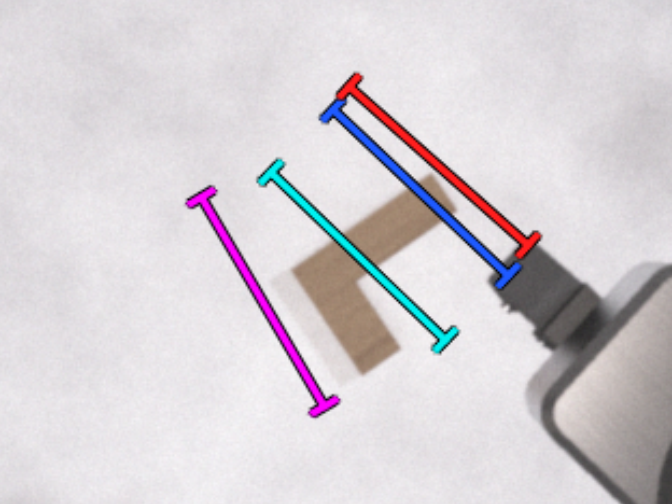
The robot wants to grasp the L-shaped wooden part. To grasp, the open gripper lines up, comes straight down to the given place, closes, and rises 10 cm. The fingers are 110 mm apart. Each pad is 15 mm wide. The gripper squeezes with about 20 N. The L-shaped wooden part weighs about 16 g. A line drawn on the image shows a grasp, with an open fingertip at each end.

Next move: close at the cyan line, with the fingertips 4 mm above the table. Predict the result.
It's held firmly, and lifts cleanly.
